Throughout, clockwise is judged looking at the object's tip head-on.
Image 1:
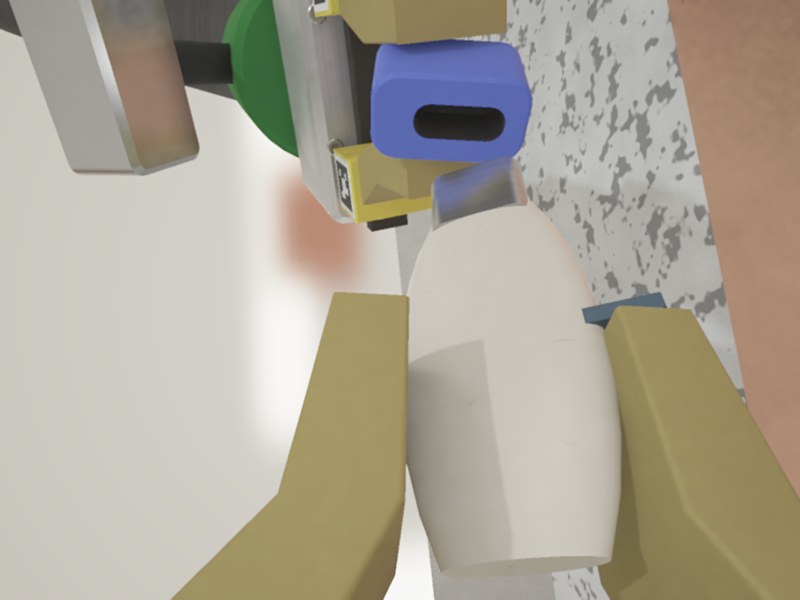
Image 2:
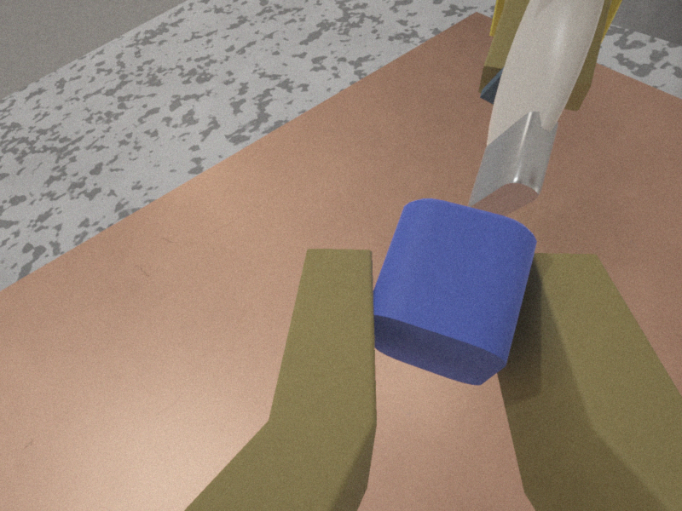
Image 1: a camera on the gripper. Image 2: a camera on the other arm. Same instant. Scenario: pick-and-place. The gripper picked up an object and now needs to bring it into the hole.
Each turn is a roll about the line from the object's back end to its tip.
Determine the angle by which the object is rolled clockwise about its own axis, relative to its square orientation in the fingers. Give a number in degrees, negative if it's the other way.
24
